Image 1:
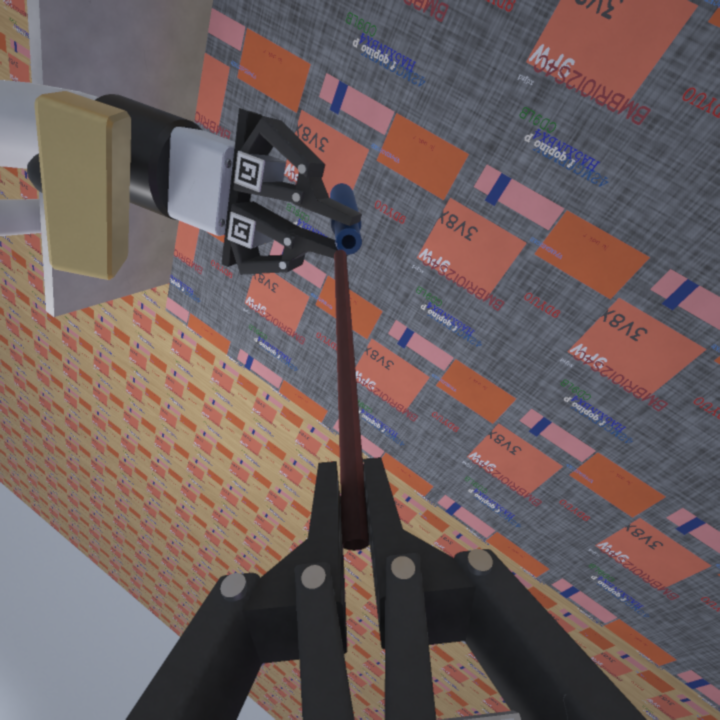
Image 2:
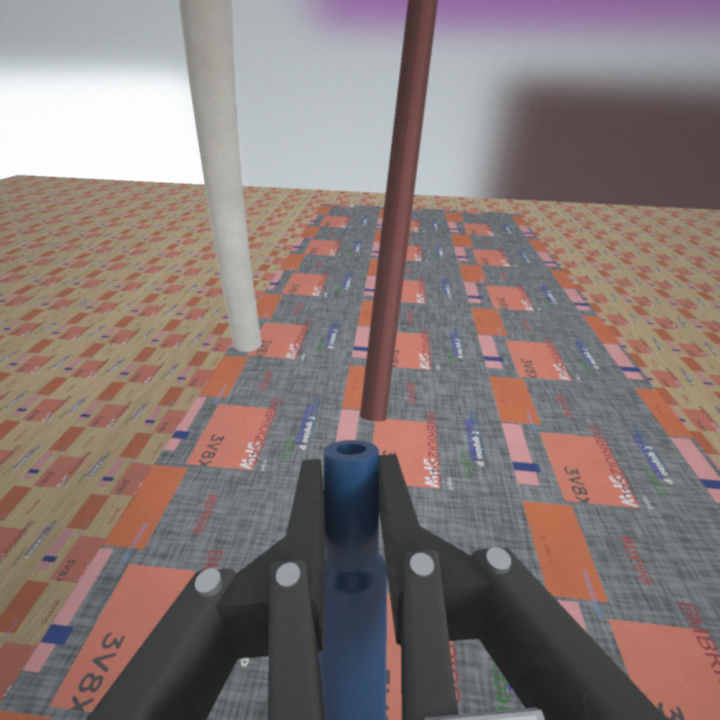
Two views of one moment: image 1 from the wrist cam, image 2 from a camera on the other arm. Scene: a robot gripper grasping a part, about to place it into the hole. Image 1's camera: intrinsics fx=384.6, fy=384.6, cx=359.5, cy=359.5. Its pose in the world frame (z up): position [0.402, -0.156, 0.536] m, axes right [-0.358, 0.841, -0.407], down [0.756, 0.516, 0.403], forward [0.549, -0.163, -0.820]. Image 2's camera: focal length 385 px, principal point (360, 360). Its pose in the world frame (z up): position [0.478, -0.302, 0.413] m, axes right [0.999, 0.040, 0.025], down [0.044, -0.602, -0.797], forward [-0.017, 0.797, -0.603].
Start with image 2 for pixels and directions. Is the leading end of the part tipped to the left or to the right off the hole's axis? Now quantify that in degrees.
6.7° left

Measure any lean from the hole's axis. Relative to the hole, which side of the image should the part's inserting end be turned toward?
Right

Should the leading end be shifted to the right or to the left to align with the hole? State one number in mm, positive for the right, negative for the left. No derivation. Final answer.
-5.9

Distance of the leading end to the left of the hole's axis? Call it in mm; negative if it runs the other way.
-5.9

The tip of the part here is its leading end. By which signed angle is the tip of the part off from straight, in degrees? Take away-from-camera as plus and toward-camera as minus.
-1.9°

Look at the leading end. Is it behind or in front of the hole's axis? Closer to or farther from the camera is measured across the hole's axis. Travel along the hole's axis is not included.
in front

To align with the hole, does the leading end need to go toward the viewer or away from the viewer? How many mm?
3.5 mm away
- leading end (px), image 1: (340, 255)
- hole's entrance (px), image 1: (348, 242)
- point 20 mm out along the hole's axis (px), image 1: (350, 253)
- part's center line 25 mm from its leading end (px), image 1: (341, 278)
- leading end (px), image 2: (373, 417)
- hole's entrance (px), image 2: (351, 448)
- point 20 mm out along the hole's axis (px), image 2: (350, 377)
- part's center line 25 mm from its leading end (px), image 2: (384, 322)
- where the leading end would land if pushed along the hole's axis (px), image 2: (372, 453)
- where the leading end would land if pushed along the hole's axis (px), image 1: (339, 249)

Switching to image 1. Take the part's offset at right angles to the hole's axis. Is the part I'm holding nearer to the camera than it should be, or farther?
It's farther than it should be.

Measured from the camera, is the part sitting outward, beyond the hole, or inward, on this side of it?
Outward
